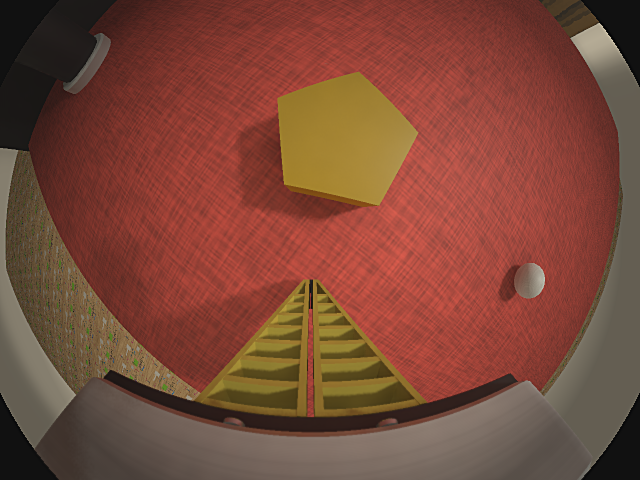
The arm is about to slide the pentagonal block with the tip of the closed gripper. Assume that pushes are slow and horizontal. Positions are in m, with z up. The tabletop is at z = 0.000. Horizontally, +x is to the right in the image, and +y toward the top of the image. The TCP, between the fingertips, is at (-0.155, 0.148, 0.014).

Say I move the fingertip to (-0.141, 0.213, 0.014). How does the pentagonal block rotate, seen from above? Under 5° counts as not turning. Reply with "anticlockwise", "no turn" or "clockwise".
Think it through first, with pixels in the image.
The push goes from (311, 284) to (334, 176).
In the image, it goes mostly up.
The center of mass is at (341, 142).
The push's line passes through the center of mass.
Pushing up, through the center of mass, slides it with almost no turn.
Answer: no turn
